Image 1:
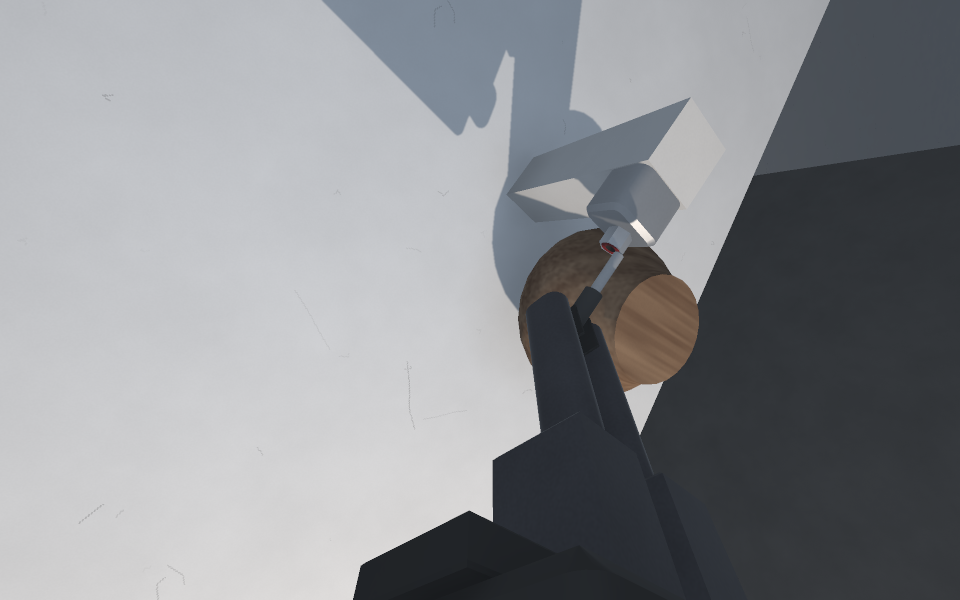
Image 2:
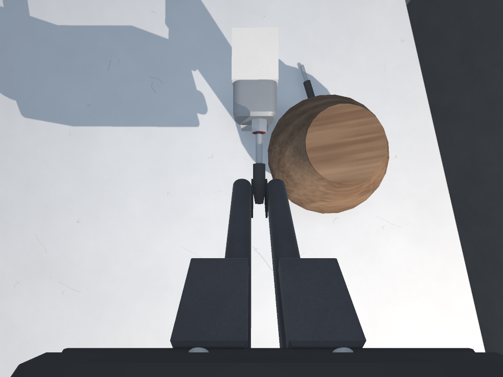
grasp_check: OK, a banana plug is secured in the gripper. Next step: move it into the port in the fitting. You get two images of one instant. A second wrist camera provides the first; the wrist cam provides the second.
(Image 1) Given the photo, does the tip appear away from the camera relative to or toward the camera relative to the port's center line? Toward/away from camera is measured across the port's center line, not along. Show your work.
Image 1: tip at (619, 253), port at (610, 248)
Image 2: tip at (259, 133), port at (259, 132)
Let g be the gap along the axis, d the offset away from image 1's camera, and s the offset to the right in image 1
s ≈ 3.9 mm
In image 1 it looks -0.1 mm out along the axis: 0.92 g + 0.4 d - 0.01 s = -0.1
In image 2 it looks 0.0 mm across the axis (right is positive): 0.56 d + 0.83 s = 0.0
Solving: g = 2.4 mm, d = -5.8 mm
=> Toward

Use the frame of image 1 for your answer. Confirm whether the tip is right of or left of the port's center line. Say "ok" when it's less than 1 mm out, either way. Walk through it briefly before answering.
Tip at (619, 253), port at (610, 248)
Gap along the axis ≈ 2.3 mm
Pushed straight in, it lands at (622, 248)
Its miss has a component of 10.3 px right
Scale that way ≈ 2.64 px/mm
Offset = 10.3 / 2.64 = 3.9 mm
=> Right
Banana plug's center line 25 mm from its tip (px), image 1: (583, 307)
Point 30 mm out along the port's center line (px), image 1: (569, 310)
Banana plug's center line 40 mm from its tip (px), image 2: (259, 201)
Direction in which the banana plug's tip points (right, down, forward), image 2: [0.00, -1.00, 0.03]
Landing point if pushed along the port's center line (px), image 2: (259, 129)

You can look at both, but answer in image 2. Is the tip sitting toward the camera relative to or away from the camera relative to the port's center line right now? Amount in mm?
Toward, 6.9 mm

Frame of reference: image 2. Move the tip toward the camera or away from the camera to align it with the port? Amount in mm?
Away, 6.9 mm
